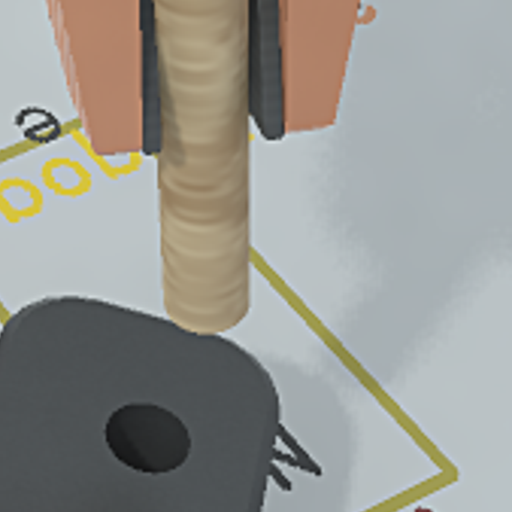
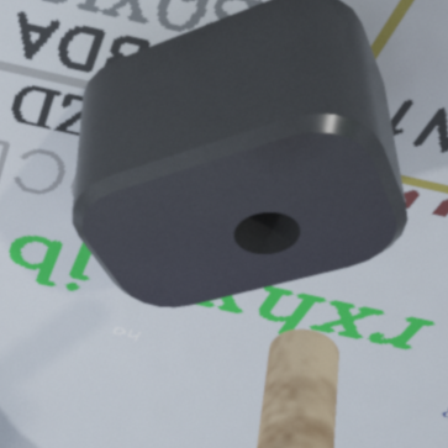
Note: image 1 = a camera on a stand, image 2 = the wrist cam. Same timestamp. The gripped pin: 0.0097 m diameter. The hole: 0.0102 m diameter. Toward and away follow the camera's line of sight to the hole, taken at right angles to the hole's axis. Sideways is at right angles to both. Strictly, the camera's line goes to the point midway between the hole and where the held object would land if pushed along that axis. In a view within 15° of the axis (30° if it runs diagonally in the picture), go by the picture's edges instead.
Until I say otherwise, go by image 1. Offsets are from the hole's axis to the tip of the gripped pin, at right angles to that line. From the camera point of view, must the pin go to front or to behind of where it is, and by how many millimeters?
To front, 4 mm
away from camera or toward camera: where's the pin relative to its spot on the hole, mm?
away from camera, 4 mm
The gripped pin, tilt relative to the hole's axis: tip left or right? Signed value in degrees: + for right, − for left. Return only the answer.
12
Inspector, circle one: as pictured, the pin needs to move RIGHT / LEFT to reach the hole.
Left
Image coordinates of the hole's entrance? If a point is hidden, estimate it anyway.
(147, 437)
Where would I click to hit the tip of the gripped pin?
(206, 303)
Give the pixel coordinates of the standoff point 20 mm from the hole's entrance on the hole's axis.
(180, 336)
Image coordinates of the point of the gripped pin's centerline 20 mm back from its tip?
(203, 190)
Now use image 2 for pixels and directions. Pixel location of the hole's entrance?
(266, 233)
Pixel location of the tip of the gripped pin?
(303, 350)
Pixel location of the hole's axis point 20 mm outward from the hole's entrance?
(273, 335)
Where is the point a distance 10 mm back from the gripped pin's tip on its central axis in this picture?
(299, 401)
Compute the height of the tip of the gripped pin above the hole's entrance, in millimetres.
22
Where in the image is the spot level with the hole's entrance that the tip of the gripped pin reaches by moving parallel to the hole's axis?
(293, 234)
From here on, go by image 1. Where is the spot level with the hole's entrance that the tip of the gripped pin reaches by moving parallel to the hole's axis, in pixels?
(168, 418)
